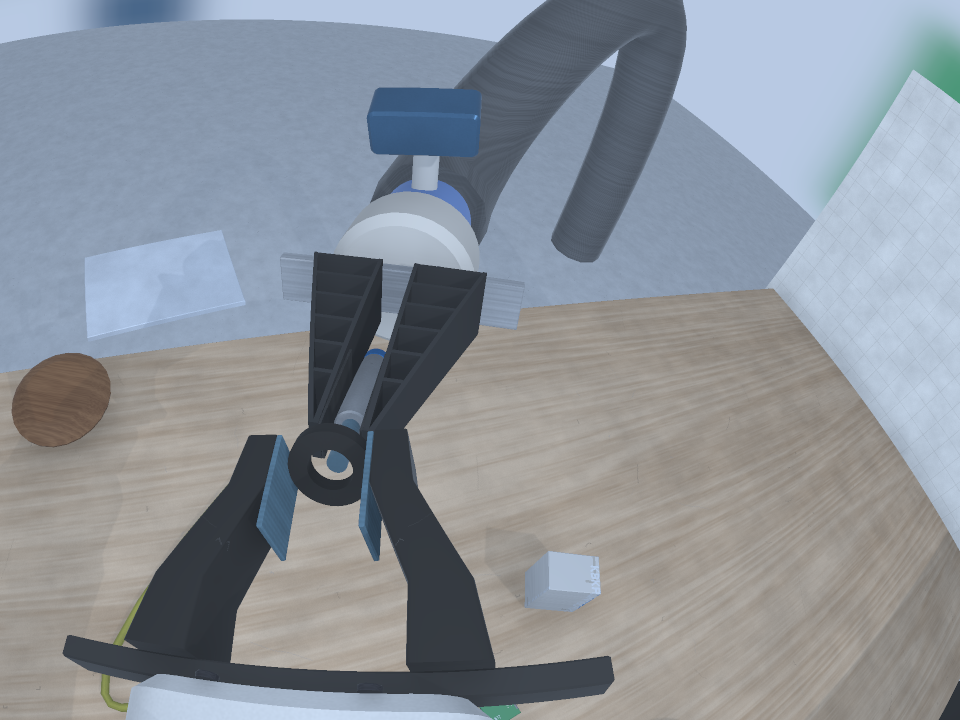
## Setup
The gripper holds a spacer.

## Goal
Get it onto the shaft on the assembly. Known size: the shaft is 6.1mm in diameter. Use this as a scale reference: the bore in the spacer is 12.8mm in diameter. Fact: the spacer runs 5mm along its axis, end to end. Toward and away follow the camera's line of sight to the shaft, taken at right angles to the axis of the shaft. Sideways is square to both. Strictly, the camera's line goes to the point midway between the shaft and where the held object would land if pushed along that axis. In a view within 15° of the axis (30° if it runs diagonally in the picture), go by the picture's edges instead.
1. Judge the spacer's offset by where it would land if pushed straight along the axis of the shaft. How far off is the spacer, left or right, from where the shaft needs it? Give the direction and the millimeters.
1.2 mm left
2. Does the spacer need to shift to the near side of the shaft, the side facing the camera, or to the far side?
far
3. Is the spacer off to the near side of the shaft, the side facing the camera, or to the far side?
near
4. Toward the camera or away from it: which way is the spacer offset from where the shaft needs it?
Toward
